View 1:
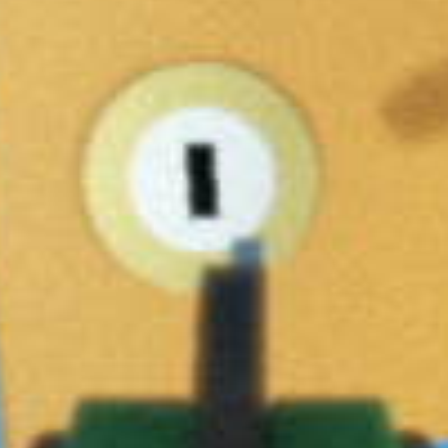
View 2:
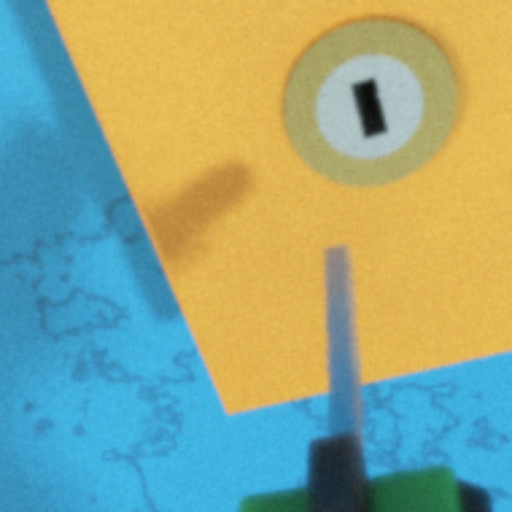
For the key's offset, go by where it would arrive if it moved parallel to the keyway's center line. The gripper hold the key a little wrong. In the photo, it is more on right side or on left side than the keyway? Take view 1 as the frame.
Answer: Right side

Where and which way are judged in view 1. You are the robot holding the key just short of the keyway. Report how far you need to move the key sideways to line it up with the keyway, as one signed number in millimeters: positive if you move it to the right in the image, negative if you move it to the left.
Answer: -4 mm

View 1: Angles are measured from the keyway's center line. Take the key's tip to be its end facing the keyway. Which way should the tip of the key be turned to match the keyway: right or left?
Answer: Left

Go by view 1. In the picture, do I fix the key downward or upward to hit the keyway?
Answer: Fix it downward in the picture.

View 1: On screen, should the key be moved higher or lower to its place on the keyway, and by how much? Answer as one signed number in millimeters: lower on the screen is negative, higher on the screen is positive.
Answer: -1 mm
